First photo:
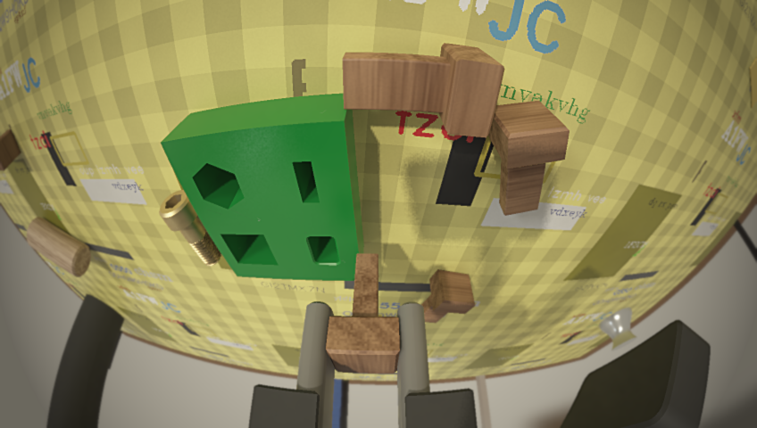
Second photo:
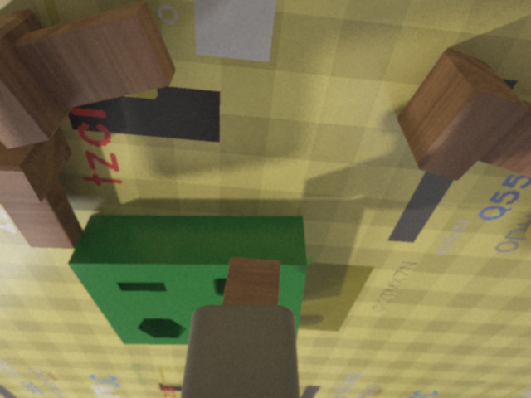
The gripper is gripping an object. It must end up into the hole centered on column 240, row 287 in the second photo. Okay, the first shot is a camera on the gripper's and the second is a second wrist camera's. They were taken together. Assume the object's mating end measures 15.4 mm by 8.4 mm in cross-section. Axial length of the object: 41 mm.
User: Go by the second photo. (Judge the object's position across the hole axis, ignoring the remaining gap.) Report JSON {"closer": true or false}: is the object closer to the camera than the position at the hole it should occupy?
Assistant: {"closer": true}
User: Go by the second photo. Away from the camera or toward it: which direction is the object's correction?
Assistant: Away from the camera.
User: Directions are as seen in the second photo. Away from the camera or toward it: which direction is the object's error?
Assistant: Toward the camera.
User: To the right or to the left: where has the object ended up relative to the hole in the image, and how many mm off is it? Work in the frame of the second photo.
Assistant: To the right, 5 mm
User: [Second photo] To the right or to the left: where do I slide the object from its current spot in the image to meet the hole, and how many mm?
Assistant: To the left, 5 mm
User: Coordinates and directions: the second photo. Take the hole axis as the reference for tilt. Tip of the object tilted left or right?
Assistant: Right
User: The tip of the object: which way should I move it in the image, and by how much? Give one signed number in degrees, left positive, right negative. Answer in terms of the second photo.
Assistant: 3.8°
